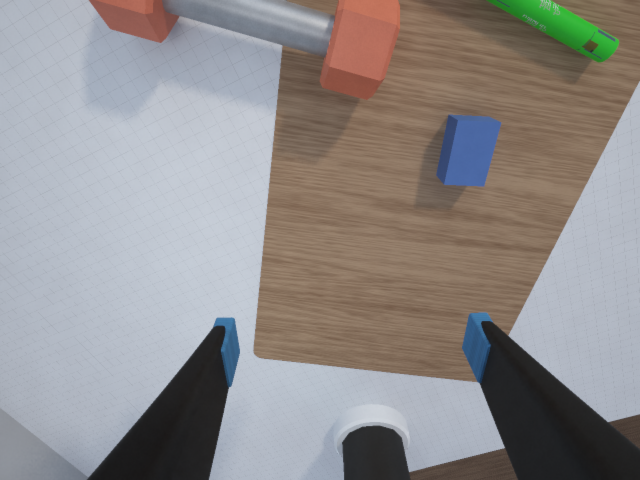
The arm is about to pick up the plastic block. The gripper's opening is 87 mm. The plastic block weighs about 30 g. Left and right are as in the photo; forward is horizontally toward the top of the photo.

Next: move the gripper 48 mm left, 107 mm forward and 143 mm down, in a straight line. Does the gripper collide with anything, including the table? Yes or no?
Yes

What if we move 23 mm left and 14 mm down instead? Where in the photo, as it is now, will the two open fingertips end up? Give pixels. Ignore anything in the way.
[188, 311] and [397, 308]

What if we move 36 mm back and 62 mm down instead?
[264, 308] and [416, 305]

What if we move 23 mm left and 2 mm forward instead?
[177, 330] and [405, 326]

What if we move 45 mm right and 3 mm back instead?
[353, 340] and [579, 336]

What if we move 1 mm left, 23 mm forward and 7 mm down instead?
[232, 273] and [467, 268]

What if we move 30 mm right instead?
[316, 334] and [543, 330]

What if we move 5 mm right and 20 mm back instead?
[254, 371] and [467, 367]

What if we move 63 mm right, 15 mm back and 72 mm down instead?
[374, 266] and [527, 263]
